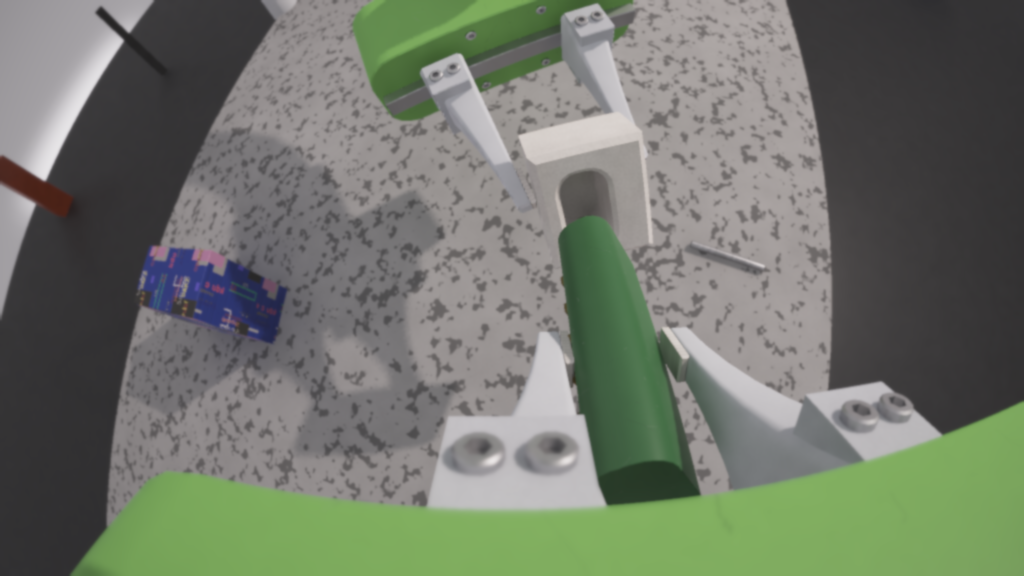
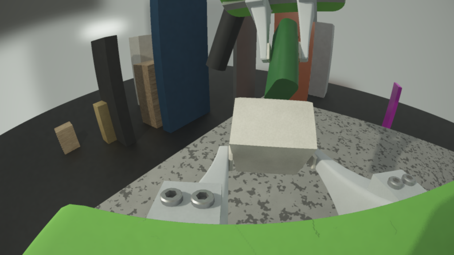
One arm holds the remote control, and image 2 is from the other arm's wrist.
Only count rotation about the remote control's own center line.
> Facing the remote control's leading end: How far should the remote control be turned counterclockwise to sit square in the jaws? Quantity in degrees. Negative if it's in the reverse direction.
32

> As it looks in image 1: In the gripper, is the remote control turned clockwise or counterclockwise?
counterclockwise

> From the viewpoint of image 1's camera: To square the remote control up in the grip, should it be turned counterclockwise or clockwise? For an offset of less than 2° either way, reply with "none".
clockwise

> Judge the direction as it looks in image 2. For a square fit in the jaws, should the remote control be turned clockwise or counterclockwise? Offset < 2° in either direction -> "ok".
counterclockwise
